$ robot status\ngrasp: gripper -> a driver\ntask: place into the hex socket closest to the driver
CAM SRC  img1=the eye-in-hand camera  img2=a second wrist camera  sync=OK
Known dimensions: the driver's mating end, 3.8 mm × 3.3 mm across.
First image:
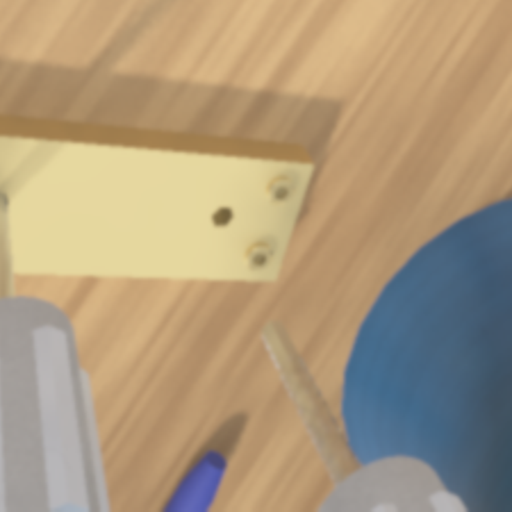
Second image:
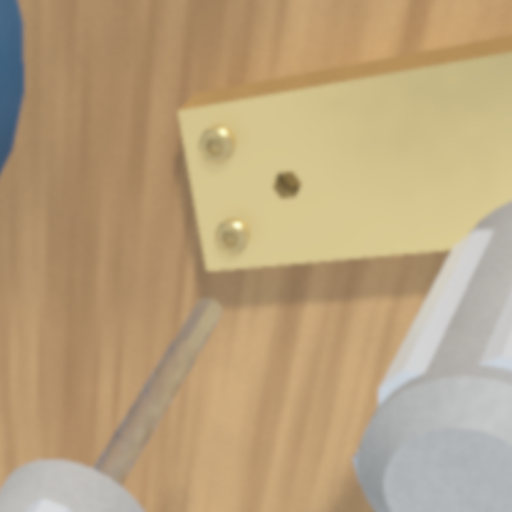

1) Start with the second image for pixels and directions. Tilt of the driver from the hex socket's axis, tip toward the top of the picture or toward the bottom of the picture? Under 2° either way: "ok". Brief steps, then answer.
Tip at (209, 308)
30 mm back along its center line: (122, 452)
If it were straight, that would be at (115, 429)
The difference has a component of 20.4 px toward the bottom of the picture
At about 7.26 px/mm, that's 20.4 / 7.26 = 2.8 mm
Its back end leans asin(2.8 / 30) = 5° that way, so its tip points toward the top of the picture
=> Up
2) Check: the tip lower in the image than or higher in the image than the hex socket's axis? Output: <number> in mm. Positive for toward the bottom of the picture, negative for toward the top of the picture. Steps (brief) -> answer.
Tip at (209, 308), hex socket at (286, 185)
Gap along the axis ≈ 35.7 mm
Pushed straight in, it lands at (294, 199)
Its miss has a component of 12.1 px toward the bottom of the picture
Scale that way ≈ 6.75 px/mm
Offset = 12.1 / 6.75 = 1.8 mm
=> 1.8
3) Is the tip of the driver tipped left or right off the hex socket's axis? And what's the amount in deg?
2° left
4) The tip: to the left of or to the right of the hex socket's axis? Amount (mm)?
1.6 mm right
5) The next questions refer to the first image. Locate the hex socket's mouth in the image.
(222, 216)
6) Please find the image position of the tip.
(271, 329)
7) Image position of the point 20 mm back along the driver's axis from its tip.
(313, 409)
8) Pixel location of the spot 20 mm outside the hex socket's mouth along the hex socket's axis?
(248, 281)
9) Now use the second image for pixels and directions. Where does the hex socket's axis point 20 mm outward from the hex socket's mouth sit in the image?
(241, 241)
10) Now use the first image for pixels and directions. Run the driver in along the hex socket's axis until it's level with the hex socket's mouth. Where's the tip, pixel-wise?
(221, 205)
